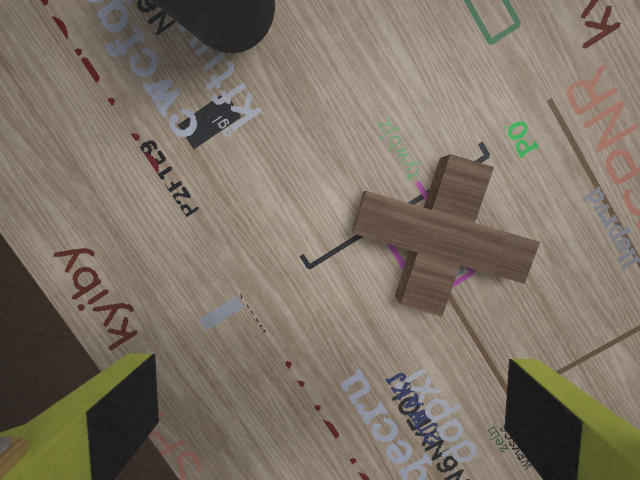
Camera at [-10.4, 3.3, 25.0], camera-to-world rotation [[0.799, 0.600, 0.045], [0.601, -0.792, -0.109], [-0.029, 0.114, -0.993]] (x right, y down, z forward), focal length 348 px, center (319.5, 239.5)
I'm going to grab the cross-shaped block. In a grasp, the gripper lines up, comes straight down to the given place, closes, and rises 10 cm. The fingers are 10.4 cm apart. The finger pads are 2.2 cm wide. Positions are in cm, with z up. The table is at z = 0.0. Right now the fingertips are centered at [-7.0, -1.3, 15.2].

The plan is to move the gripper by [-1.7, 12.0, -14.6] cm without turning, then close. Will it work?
No
